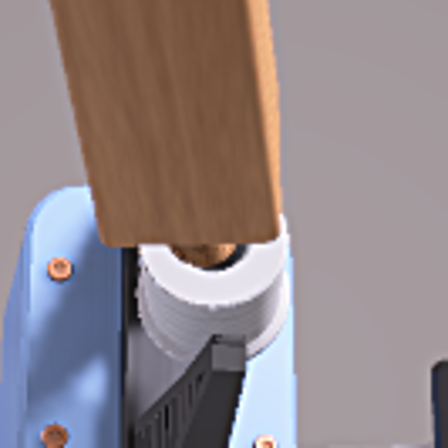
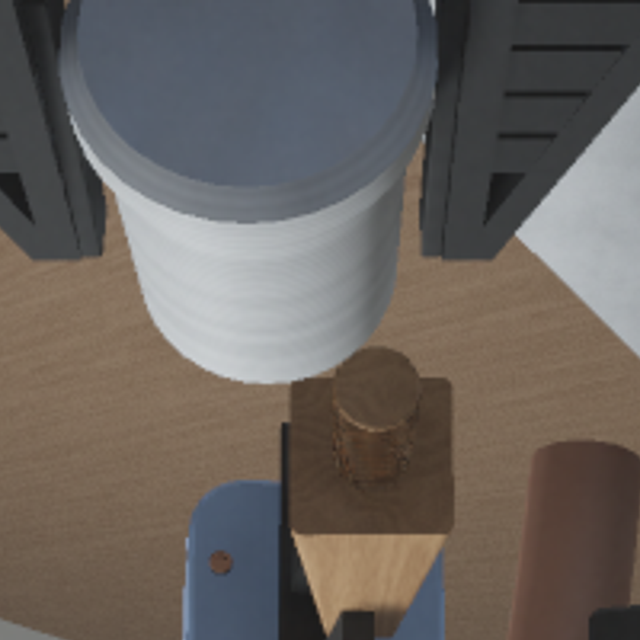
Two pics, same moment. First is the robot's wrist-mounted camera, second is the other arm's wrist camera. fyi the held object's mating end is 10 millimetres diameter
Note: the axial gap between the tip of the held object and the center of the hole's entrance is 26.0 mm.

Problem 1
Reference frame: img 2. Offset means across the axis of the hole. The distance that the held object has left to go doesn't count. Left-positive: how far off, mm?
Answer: -11 mm

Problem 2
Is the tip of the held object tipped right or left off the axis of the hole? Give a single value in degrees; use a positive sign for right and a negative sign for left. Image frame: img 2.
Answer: 0

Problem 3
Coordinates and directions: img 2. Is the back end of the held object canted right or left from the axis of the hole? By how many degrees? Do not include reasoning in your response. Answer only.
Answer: 0°

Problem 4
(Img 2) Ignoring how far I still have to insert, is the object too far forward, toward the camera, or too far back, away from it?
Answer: It's too far back.

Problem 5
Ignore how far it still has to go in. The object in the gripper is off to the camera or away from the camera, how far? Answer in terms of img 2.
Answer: Away from the camera, 1 mm.

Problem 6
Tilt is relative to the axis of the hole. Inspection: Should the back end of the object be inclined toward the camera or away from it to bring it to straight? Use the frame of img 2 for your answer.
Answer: The back end should be inclined 3° toward the camera.

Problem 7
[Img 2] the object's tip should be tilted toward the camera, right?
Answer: no
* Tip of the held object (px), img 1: (201, 233)
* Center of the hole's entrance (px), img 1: (212, 237)
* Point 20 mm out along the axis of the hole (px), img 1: (211, 180)
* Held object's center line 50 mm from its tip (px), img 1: (167, 26)
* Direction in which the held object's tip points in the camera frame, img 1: [0.04, 0.27, 0.96]
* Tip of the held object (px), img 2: (376, 386)
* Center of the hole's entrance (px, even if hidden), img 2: (268, 265)
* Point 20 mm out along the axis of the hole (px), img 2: (278, 371)
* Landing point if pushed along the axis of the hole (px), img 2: (386, 251)
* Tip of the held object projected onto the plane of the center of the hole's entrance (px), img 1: (204, 302)
